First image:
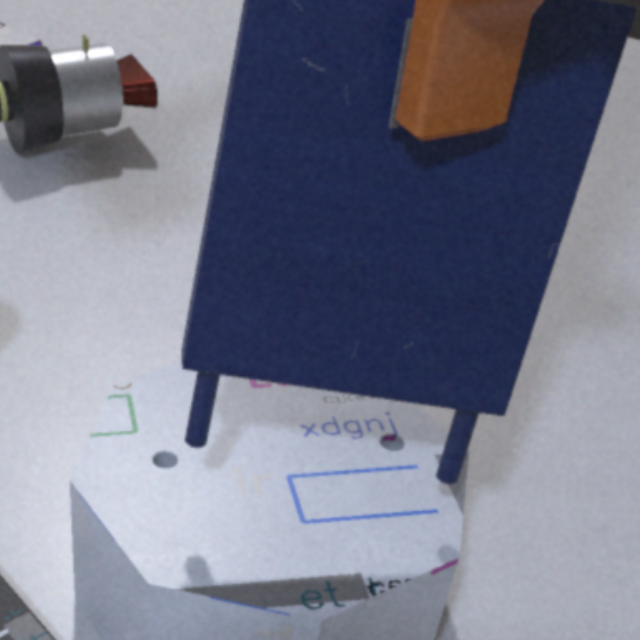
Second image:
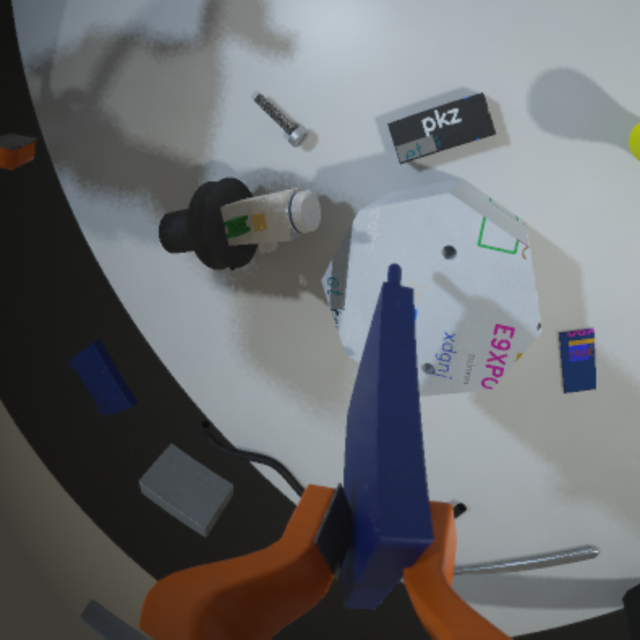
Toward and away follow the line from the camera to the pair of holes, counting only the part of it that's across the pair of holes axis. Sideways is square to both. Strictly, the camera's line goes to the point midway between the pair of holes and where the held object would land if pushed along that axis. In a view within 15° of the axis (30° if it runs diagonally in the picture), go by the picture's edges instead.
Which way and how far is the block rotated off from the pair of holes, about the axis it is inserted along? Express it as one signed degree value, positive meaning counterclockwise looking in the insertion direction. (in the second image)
-9°
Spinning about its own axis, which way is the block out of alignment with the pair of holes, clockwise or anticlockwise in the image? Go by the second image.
It's out clockwise.
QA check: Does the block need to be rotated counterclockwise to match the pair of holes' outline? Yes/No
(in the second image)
Yes
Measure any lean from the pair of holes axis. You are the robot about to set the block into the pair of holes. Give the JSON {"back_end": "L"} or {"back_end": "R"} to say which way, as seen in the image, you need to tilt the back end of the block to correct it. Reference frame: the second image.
{"back_end": "L"}
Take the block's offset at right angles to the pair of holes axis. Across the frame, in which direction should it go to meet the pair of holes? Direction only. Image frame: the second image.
right
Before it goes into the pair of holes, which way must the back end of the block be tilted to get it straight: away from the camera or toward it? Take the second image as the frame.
The back end must be tilted 5° toward the camera.
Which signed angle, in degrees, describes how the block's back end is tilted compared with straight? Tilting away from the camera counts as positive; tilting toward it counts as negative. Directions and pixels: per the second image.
+5°
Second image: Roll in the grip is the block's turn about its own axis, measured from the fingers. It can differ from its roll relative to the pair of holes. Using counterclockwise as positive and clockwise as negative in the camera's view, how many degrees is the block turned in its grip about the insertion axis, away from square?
-24°
